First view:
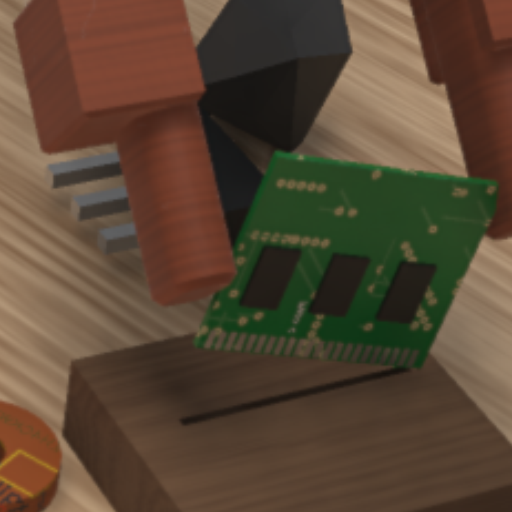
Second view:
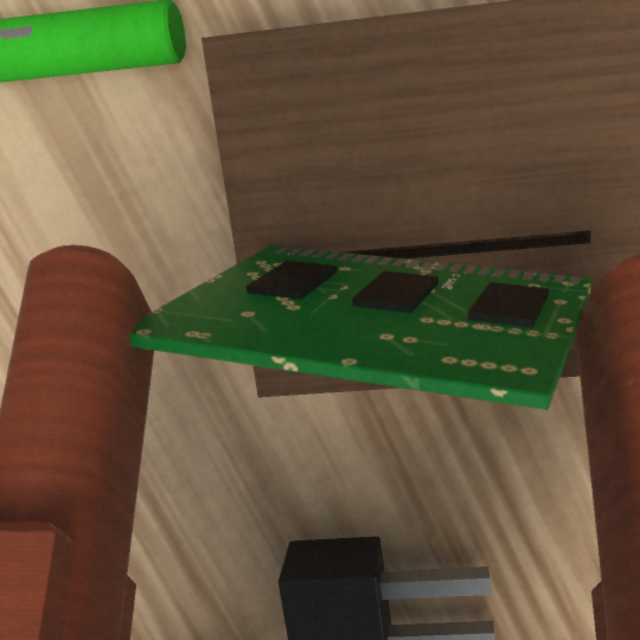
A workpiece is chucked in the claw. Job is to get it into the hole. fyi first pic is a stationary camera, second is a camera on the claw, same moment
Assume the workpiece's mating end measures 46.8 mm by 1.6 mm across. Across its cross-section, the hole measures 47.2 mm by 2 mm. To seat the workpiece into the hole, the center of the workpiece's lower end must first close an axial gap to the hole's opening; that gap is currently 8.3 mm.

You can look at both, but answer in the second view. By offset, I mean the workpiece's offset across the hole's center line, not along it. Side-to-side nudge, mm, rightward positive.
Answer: 1.1 mm
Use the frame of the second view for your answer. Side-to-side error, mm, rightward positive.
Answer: -1.1 mm
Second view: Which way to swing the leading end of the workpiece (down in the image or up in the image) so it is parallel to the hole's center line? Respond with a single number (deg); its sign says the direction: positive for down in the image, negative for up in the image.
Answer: +0.8
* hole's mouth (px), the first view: (297, 394)
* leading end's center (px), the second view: (421, 265)
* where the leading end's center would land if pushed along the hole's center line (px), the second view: (422, 251)
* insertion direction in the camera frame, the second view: [0.10, -0.32, 0.94]
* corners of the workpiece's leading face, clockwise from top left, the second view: (273, 245), (589, 277), (588, 288), (273, 255)
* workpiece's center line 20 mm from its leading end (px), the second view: (376, 308)
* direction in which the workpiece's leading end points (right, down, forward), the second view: [0.35, -0.31, 0.88]
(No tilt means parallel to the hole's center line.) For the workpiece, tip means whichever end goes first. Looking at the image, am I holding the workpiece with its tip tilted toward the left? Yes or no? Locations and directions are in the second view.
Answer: No
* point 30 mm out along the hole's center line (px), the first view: (321, 257)
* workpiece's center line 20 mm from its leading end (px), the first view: (351, 263)
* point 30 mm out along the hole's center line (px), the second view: (427, 314)
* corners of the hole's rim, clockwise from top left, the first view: (178, 419), (406, 364), (411, 371), (183, 425)
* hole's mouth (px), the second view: (429, 250)
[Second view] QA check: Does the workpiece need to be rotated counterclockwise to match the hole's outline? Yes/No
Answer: Yes
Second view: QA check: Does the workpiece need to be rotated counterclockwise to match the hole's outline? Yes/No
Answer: Yes
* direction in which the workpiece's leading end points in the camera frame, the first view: [-0.34, 0.86, 0.38]
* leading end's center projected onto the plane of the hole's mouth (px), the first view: (302, 393)
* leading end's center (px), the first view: (309, 356)
